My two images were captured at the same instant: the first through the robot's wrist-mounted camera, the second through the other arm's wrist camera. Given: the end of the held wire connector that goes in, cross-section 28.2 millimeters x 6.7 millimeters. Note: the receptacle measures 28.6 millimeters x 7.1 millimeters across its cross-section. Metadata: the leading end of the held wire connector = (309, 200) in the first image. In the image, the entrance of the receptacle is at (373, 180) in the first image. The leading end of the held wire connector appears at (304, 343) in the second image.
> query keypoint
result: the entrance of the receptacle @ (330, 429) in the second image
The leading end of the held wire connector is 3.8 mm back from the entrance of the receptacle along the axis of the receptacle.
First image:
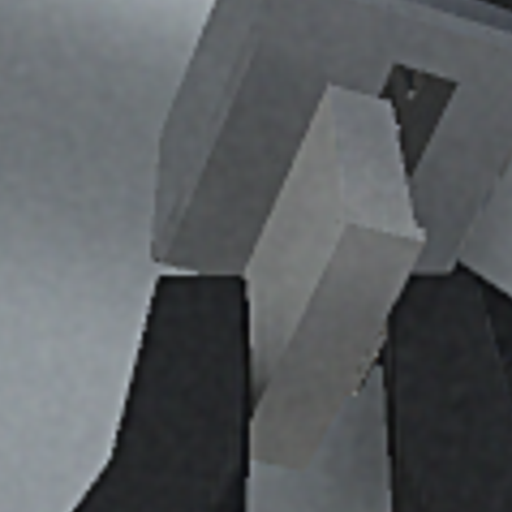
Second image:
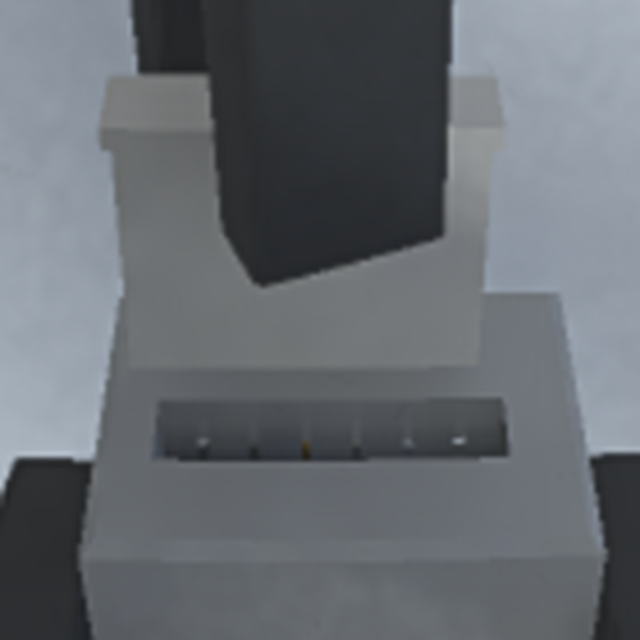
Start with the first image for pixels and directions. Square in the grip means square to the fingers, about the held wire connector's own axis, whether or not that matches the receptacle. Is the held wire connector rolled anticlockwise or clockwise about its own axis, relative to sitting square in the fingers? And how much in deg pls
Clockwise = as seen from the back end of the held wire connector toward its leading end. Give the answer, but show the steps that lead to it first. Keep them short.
Across its leading end, its midline runs from (279, 192) to (340, 209)
Square in the fingers, that would run from (277, 202) to (342, 199)
So it's rolled about 21° clockwise
Answer: 21° clockwise

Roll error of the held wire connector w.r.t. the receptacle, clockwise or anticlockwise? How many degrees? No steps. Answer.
1° anticlockwise

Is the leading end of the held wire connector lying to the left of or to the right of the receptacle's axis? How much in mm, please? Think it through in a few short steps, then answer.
Leading end at (309, 200), receptacle at (373, 180)
Gap along the axis ≈ 3.8 mm
Pushed straight in, it lands at (308, 179)
Its miss has a component of 64.6 px to the left
Scale that way ≈ 9.54 px/mm
Offset = 64.6 / 9.54 = 6.8 mm
Answer: 6.8 mm left
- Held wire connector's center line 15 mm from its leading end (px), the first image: (318, 291)
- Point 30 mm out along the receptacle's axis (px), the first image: (397, 371)
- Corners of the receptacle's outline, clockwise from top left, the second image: (158, 399), (503, 397), (510, 457), (151, 460)
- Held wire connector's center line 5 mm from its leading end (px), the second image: (303, 298)
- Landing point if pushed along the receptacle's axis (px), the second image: (305, 376)
